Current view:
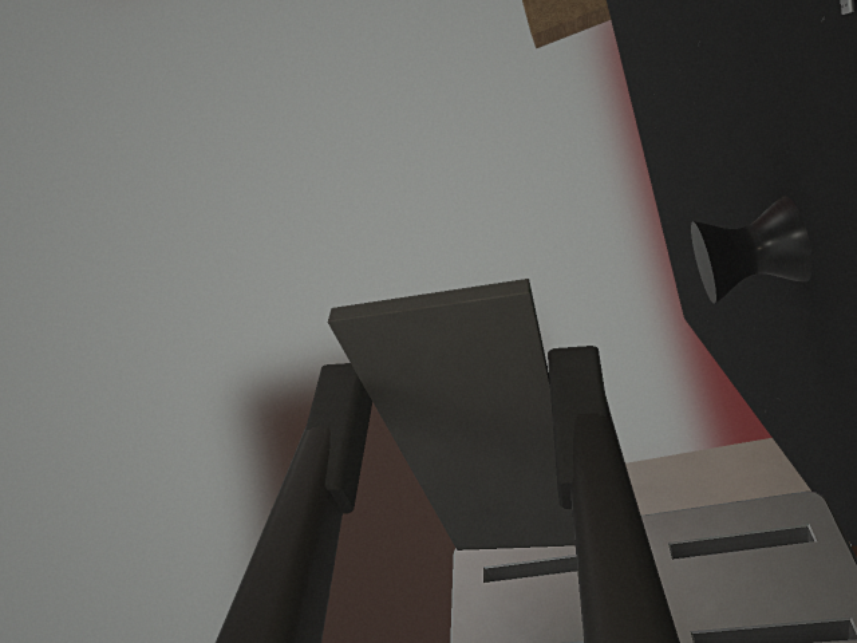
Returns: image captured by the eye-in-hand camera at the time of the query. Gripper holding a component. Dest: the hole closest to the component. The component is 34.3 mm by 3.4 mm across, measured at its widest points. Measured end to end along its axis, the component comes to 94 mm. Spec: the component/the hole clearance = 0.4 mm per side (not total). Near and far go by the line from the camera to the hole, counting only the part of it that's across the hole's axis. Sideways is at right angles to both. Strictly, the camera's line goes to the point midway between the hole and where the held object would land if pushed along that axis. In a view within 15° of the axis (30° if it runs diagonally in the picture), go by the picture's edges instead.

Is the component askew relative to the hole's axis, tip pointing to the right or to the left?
left
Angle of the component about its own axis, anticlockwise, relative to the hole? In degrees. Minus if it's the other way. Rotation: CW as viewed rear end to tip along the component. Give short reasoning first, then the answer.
Across its tip, its midline runs from (457, 544) to (582, 539)
Matched to the hole, that would run from (457, 547) to (582, 536)
So it's rolled about 2° clockwise
Final answer: -2
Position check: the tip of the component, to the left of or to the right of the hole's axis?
left
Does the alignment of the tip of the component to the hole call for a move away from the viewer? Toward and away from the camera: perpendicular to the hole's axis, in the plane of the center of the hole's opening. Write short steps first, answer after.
Tip at (518, 542), hole at (540, 567)
Gap along the axis ≈ 21.7 mm
Pushed straight in, it lands at (539, 578)
Its miss has a component of 9.0 px toward the viewer
Scale that way ≈ 3.22 px/mm
Offset = 9.0 / 3.22 = 2.8 mm
Final answer: yes
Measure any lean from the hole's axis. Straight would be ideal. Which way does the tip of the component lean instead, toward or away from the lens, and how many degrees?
Away from the lens, 8°
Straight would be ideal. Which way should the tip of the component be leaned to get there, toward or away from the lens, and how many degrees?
Toward the lens, 8°
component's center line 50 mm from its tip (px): (480, 444)
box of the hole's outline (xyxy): [484, 553, 601, 581]
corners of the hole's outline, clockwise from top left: (484, 568), (598, 553), (601, 567), (484, 581)
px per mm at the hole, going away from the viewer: 3.2
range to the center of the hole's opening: 19.6 cm
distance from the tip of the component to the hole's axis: 3.4 mm
